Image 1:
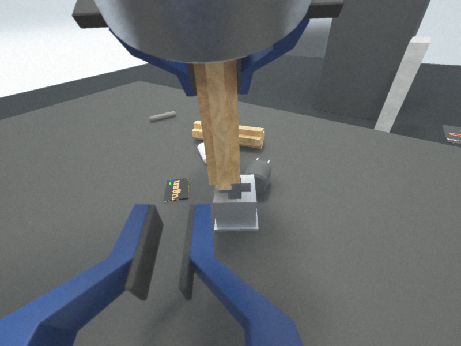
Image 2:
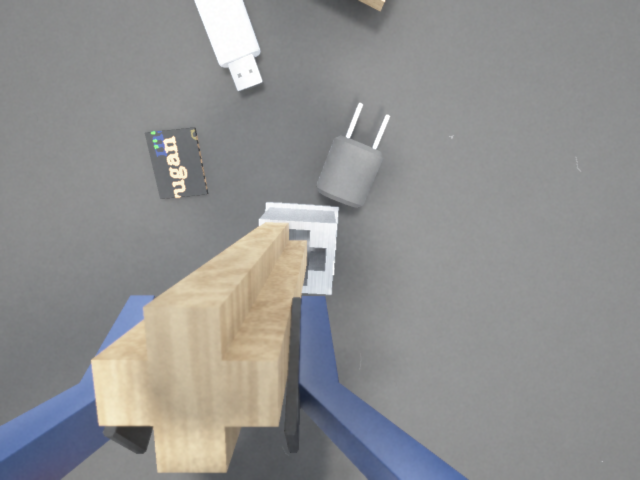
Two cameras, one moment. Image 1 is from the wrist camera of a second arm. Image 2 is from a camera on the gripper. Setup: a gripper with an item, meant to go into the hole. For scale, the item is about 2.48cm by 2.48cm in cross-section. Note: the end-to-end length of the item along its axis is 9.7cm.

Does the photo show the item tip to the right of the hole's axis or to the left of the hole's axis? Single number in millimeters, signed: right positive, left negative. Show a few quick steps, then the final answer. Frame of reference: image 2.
Tip at (277, 251), hole at (296, 258)
Gap along the axis ≈ 4.3 mm
Pushed straight in, it lands at (278, 248)
Its miss has a component of 20.0 px left
Scale that way ≈ 2.32 px/mm
Offset = 20.0 / 2.32 = 8.6 mm
=> -8.6

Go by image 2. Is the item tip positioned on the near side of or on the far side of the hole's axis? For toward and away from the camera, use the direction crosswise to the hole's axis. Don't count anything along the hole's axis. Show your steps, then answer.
Image 2: tip at (277, 251), hole at (296, 258)
Image 1: tip at (224, 180), hole at (234, 187)
Let g be the gap along the axis, d the offset away from image 2's camera, and s the offset to the right in image 2
s ≈ -8.6 mm
In image 2 it looks -0.8 mm out along the axis: 0.33 g + 0.94 d + 0.08 s = -0.8
In image 1 it looks 6.0 mm out along the axis: 0.74 g - 0.64 d - 0.21 s = 6.0
Solving: g = 4.3 mm, d = -1.6 mm
=> Near side

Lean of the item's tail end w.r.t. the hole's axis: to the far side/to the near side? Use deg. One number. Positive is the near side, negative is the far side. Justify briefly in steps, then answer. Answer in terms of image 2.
Tip at (277, 251)
50 mm back along its center line: (253, 288)
If it were straight, that would be at (253, 306)
The difference has a component of 16.6 px to the near side
At about 3.3 px/mm, that's 16.6 / 3.3 = 5.0 mm
Its tail end leans asin(5.0 / 50) = 6° that way, so its tip points to the far side
=> 6

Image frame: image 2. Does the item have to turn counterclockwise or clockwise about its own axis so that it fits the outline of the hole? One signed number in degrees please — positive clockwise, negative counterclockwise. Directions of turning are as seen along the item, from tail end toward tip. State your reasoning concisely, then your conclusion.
Across its tip, its midline runs from (247, 251) to (306, 252)
Matched to the hole, that would run from (247, 249) to (306, 253)
So it's rolled about 3° counterclockwise
=> 3

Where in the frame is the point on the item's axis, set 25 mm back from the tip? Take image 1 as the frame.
(222, 153)

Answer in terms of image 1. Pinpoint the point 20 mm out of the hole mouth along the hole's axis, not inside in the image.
(233, 167)

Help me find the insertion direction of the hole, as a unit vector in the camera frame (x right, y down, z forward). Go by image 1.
[0.06, 0.79, 0.62]

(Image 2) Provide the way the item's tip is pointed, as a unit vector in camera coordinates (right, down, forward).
[-0.01, -0.18, 0.98]

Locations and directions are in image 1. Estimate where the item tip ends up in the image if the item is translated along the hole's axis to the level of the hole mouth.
(225, 184)
